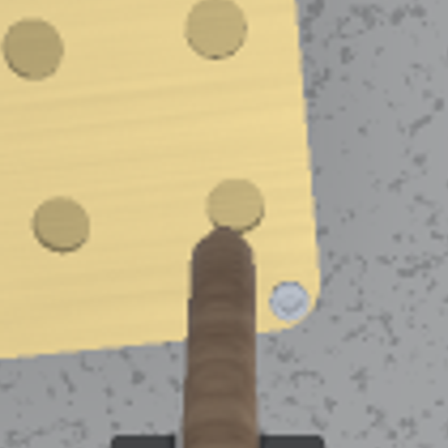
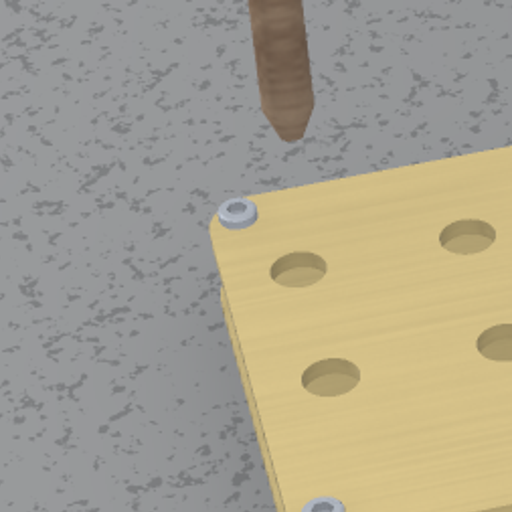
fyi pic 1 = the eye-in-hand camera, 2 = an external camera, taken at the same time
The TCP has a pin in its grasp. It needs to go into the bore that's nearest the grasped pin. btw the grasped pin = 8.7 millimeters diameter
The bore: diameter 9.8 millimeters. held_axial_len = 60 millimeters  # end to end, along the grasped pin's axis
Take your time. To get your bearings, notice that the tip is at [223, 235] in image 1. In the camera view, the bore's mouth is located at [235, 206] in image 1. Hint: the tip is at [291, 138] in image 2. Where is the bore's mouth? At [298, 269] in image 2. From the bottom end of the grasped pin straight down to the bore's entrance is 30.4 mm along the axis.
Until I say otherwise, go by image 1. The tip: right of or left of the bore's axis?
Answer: left
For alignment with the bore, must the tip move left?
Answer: no
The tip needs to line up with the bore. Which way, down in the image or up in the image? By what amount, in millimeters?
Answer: down, 3.8 mm
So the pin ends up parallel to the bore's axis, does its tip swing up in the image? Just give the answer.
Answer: no
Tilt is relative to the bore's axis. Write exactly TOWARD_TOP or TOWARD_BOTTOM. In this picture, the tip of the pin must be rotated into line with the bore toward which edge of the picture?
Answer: TOWARD_BOTTOM
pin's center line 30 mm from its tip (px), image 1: [220, 388]
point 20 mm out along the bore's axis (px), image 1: [236, 240]
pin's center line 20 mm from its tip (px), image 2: [277, 18]
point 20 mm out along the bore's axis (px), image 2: [285, 176]
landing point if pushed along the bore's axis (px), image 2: [312, 281]
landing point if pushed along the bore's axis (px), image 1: [223, 184]
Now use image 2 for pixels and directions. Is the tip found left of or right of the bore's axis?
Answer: right
